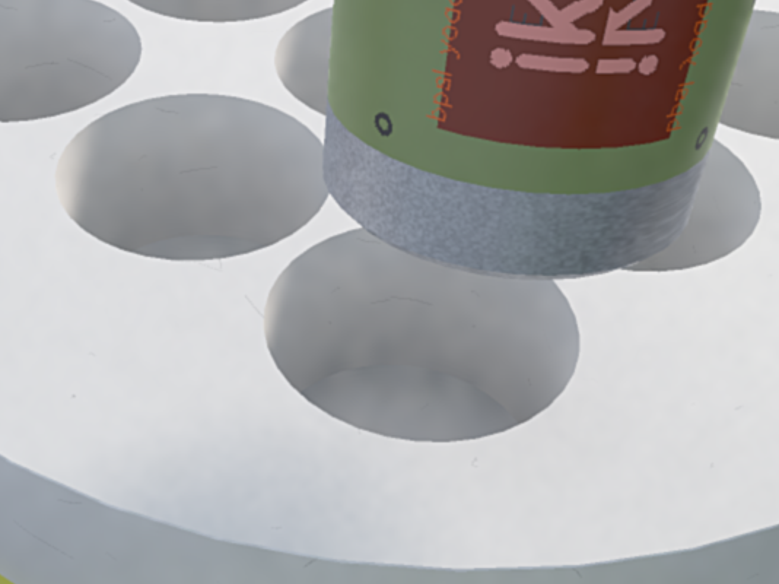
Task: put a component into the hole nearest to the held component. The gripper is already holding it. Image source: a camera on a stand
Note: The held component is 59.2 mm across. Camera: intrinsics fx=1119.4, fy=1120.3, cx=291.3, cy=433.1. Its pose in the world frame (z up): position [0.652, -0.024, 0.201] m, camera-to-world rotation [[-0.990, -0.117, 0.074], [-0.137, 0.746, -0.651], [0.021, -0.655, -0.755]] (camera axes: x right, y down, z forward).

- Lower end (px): [501, 189]
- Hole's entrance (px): [420, 322]
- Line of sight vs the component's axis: 63°
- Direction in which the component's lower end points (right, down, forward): [-0.04, 0.77, 0.64]
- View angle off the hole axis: 47°
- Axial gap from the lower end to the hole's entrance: 39.6 mm
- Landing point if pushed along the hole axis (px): [468, 360]
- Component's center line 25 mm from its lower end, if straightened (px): [529, 49]
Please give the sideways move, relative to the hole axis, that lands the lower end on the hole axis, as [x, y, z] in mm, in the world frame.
[9.5, -9.0, 0.0]
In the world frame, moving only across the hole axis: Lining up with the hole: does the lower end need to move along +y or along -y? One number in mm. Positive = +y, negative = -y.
-9.0
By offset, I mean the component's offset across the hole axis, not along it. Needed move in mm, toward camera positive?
-8.3 mm
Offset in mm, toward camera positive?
8.3 mm
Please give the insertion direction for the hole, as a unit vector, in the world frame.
[0.00, 0.00, -1.00]
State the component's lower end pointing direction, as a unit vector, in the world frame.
[0.00, 0.16, -0.99]
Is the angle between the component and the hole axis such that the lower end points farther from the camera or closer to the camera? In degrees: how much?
Closer, 9°
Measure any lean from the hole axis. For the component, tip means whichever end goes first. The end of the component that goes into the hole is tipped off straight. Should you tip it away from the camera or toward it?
away
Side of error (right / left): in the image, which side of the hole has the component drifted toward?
Right
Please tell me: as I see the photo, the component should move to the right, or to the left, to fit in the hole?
To the left
